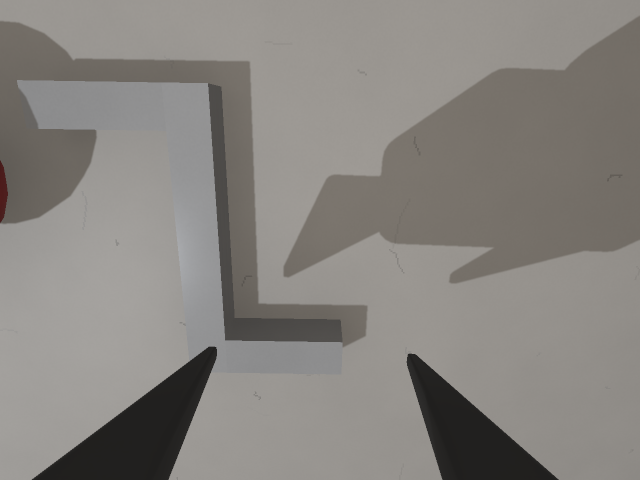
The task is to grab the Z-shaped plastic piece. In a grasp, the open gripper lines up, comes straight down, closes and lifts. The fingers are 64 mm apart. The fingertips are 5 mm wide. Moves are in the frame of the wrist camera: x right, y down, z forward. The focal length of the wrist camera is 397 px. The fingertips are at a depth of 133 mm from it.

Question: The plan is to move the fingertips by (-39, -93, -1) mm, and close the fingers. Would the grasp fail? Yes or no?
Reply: Yes

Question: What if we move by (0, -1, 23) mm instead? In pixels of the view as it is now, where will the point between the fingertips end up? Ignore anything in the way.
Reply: (313, 335)
